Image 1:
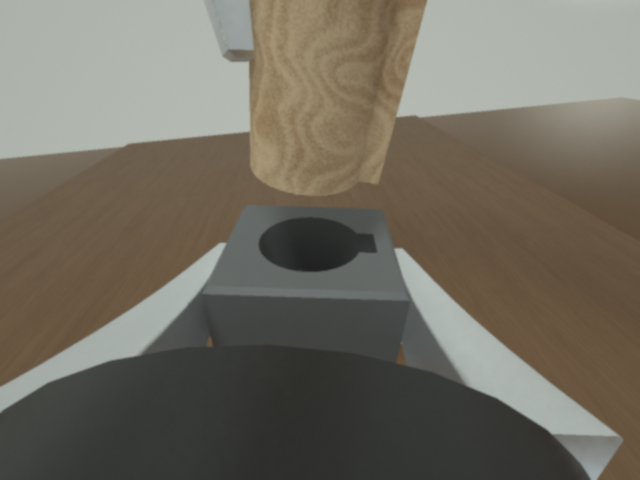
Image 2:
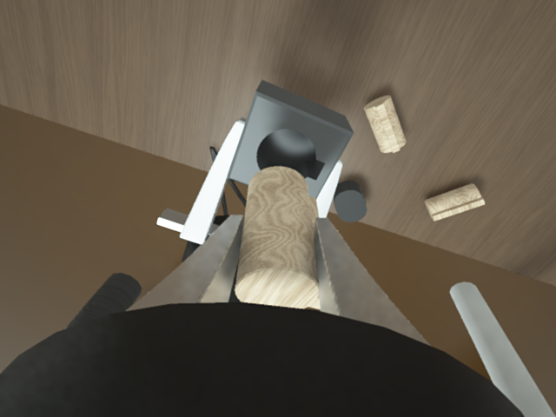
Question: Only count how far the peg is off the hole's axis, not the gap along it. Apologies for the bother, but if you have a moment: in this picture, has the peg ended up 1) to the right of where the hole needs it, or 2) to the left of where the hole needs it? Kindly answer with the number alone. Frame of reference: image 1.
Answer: 2

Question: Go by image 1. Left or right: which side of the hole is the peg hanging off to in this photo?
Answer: left

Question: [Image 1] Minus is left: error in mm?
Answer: -1 mm

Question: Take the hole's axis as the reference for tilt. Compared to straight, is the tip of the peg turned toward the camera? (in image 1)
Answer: No

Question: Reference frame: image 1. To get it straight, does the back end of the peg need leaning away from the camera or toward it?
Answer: Away from the camera

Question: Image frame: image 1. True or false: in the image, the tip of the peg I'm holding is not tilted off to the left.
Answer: False

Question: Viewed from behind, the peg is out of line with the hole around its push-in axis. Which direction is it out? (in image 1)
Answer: Clockwise

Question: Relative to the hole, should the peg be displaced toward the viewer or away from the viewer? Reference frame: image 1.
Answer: Away from the viewer

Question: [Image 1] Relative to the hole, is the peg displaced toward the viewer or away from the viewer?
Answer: Toward the viewer

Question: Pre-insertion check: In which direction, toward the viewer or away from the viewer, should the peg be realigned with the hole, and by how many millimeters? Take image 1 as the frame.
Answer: Away from the viewer, 6 mm
